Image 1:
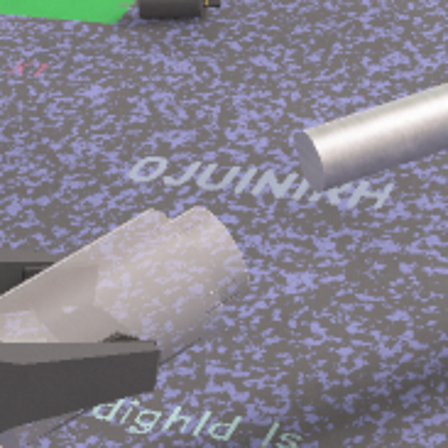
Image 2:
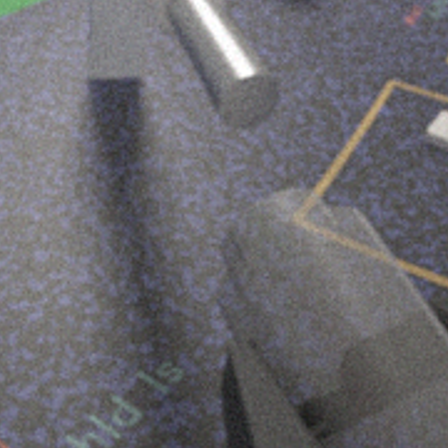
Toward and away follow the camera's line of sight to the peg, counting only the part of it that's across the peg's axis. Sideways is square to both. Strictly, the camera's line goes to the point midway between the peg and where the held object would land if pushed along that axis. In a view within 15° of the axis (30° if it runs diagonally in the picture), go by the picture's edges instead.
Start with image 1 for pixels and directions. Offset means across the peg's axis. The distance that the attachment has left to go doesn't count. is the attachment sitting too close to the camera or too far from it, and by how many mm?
too far from the camera, 8.1 mm
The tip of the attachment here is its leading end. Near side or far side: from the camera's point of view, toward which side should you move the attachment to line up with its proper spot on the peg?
Near side
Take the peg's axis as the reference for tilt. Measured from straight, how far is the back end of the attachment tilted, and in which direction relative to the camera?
4°, toward the camera
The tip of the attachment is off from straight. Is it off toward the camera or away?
away
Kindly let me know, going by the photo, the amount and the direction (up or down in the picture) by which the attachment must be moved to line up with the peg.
Up, 11.2 mm
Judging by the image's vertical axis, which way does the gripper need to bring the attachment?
Up
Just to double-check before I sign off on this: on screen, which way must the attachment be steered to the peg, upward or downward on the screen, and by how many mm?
Upward, 11.2 mm
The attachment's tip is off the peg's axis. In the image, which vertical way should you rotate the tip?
Down
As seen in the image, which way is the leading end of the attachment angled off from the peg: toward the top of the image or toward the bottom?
top
